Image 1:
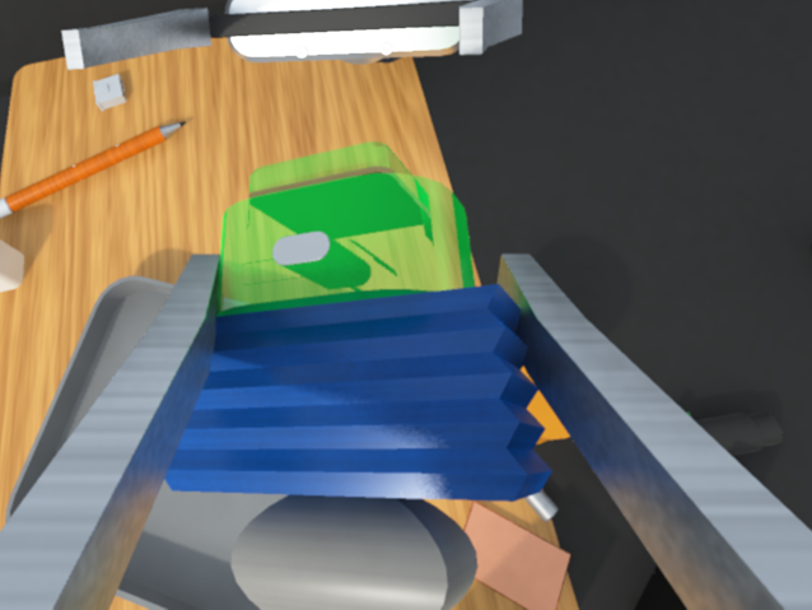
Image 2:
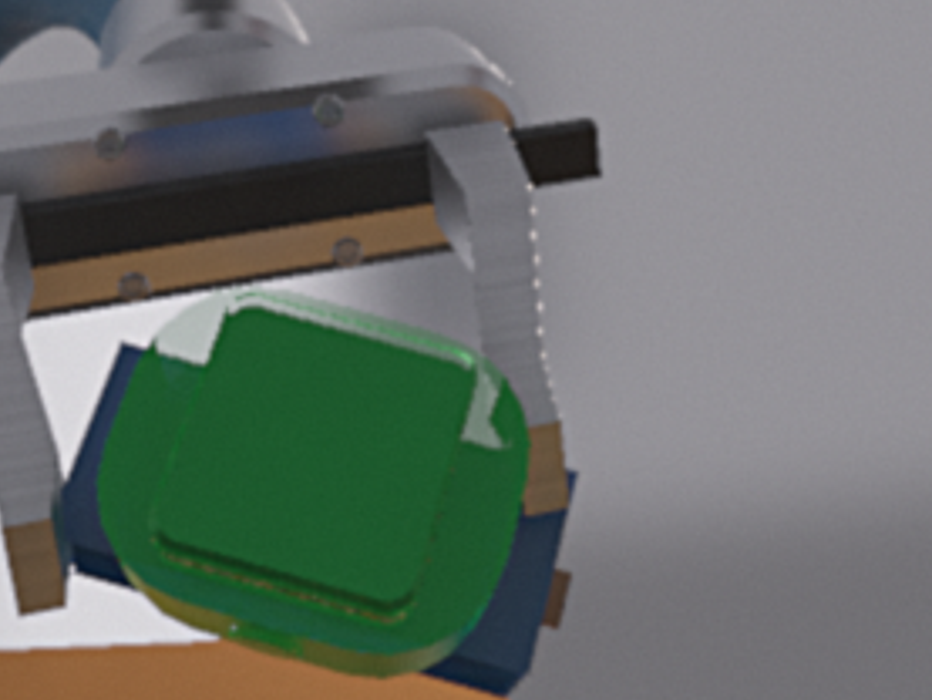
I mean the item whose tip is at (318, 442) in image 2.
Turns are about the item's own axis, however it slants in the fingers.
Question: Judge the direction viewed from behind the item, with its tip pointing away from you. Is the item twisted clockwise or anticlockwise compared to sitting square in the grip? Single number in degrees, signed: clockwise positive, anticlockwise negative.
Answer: -27
